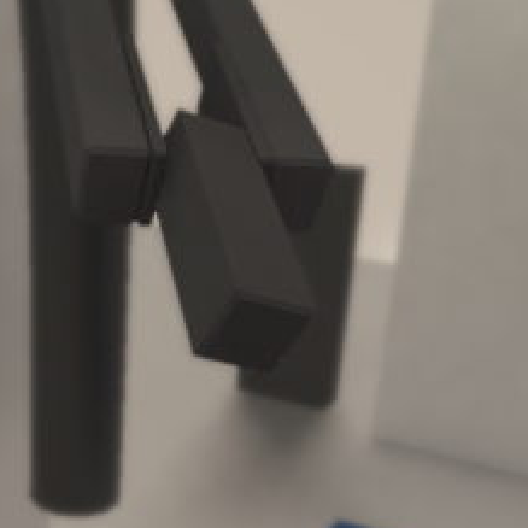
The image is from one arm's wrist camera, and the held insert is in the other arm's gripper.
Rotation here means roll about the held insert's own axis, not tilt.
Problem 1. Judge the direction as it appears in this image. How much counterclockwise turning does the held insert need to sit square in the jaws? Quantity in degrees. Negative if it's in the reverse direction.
15
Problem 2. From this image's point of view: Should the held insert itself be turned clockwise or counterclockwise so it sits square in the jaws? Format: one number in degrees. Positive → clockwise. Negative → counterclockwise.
-15
